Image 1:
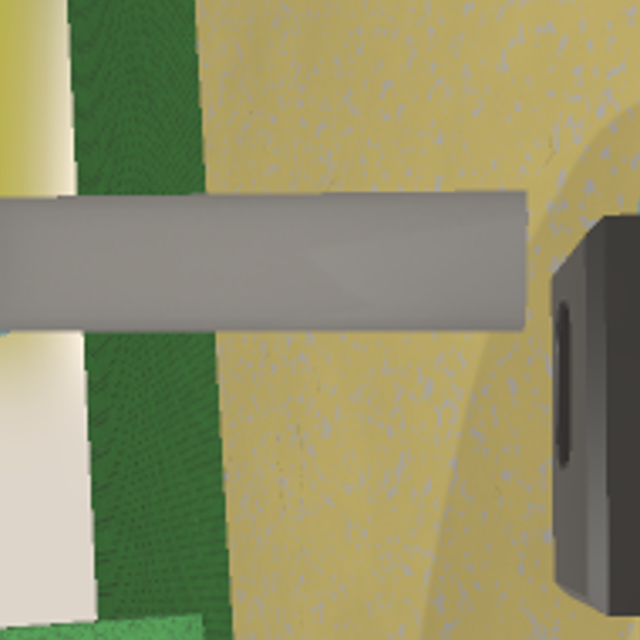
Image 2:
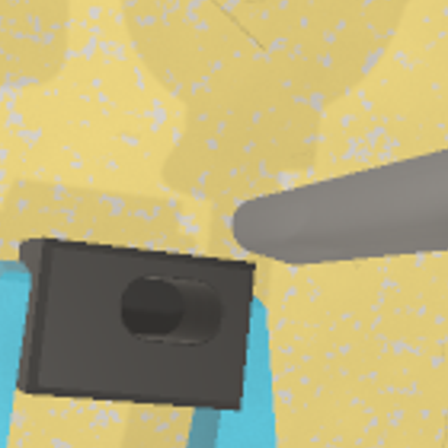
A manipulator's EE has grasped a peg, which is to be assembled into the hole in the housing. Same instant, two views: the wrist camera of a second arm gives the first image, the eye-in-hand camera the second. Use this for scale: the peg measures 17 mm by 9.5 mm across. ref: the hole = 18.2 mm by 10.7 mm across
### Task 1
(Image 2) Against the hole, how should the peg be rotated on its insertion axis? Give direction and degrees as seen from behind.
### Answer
Anticlockwise 10°
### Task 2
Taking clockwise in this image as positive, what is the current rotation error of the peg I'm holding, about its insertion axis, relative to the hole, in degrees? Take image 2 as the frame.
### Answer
+10°
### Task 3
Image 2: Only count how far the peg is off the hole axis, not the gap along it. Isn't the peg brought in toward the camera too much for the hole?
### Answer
No
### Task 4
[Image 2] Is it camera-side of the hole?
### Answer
No.
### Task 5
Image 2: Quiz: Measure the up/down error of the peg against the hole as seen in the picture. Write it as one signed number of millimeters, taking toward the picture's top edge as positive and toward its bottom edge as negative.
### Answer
+13.7 mm
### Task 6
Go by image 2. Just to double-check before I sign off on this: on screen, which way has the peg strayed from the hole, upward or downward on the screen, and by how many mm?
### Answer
Upward, 13.7 mm
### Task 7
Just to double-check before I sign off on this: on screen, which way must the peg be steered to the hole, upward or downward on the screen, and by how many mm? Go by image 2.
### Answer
Downward, 13.7 mm
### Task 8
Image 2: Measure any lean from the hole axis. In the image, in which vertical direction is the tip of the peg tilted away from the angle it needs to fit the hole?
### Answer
Down
